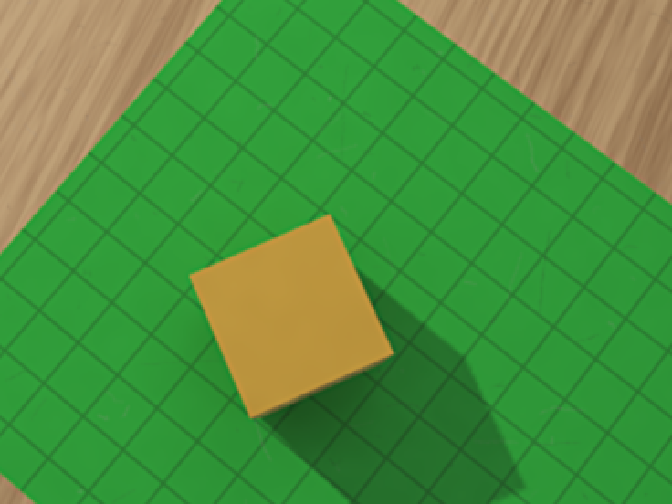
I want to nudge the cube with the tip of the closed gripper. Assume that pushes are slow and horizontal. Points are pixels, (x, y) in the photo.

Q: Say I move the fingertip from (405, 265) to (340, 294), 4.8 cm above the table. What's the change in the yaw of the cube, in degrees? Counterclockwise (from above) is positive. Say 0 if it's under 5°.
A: 0
